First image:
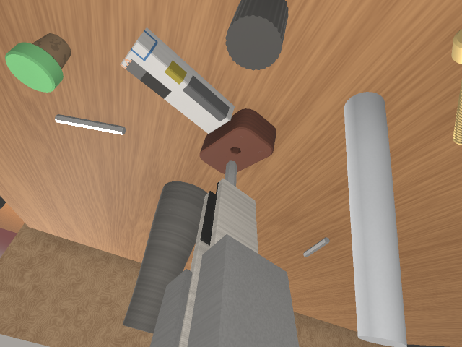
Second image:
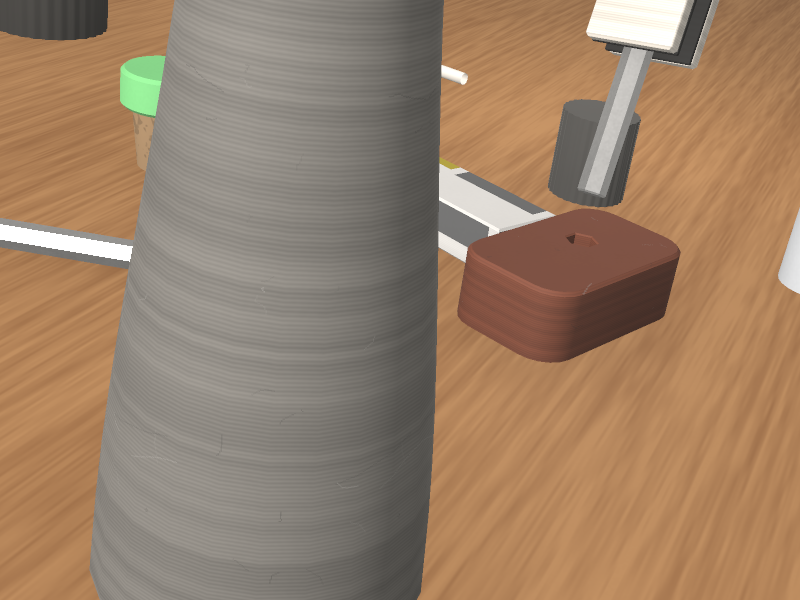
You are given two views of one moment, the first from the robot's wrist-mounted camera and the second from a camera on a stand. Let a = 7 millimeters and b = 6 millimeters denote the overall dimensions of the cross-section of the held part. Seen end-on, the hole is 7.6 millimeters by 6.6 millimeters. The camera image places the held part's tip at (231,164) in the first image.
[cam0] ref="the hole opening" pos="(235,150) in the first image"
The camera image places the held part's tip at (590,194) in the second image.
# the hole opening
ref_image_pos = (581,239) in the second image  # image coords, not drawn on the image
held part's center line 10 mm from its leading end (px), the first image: (231,172)
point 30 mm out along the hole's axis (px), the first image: (225,188)
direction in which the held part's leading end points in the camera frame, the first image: [0.05, -0.53, 0.84]
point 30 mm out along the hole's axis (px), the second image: (607,120)
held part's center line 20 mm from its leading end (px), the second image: (617,112)
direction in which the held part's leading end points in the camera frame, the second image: [-0.31, 0.95, 0.05]
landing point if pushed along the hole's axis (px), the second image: (581,239)
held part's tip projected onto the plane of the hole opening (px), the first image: (235,150)
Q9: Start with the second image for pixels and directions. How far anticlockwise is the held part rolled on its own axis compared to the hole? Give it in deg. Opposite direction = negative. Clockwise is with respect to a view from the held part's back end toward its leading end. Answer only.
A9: 3
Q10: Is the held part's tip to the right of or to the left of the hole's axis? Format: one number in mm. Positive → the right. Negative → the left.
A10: -0.1
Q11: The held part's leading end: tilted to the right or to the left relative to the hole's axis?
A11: left
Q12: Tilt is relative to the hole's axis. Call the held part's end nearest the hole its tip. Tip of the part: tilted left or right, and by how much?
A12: Left by 6°
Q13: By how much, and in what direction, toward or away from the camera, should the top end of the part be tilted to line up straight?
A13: 25° toward the camera
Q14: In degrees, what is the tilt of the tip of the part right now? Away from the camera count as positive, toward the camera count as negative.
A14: -25°
